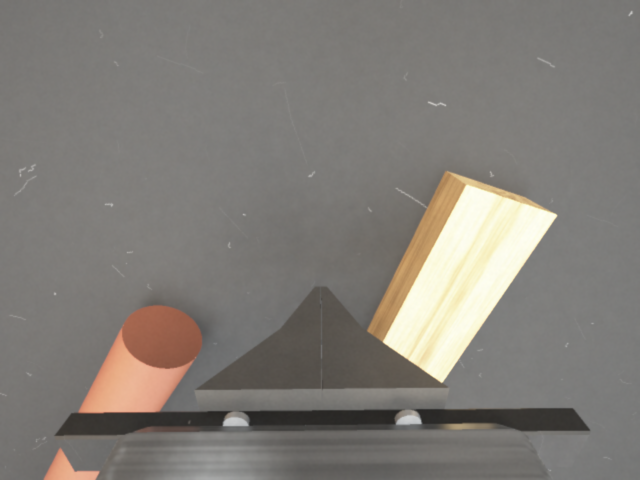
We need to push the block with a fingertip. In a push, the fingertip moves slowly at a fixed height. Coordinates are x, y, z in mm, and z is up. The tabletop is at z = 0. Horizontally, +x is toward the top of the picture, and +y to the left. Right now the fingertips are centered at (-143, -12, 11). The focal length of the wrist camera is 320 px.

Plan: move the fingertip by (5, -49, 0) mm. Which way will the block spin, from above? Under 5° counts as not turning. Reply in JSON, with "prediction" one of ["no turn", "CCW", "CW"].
{"prediction": "CW"}

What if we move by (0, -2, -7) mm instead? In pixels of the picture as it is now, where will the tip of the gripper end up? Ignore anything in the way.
(325, 283)

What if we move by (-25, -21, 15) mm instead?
(378, 375)
